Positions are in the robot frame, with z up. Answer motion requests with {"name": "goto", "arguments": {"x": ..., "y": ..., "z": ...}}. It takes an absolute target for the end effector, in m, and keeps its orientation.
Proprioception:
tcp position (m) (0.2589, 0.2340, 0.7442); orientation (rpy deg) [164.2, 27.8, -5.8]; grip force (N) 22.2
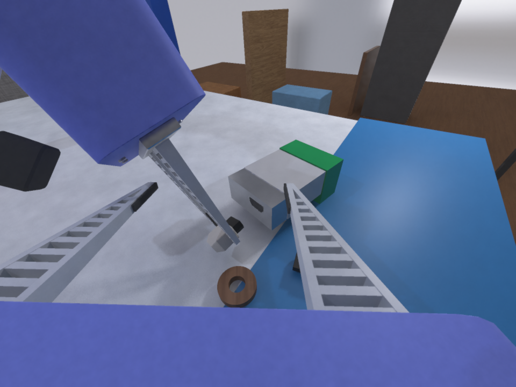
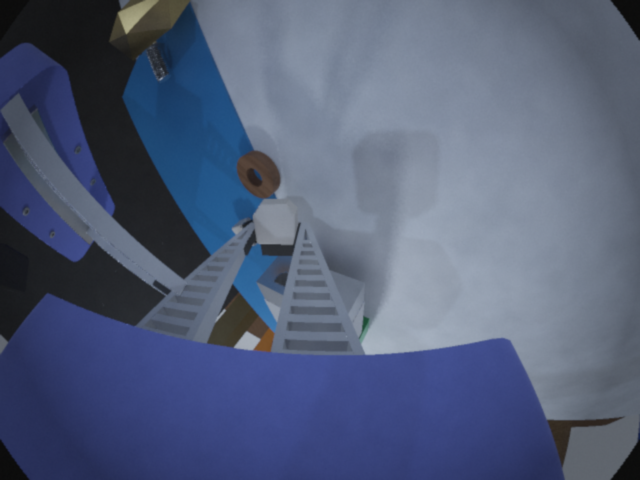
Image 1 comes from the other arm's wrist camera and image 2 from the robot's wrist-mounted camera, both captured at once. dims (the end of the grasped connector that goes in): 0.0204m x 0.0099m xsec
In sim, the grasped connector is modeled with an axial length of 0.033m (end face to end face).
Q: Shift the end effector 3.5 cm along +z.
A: {"name": "goto", "arguments": {"x": 0.2589, "y": 0.2340, "z": 0.7792}}
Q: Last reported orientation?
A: [164.2, 27.8, -5.8]
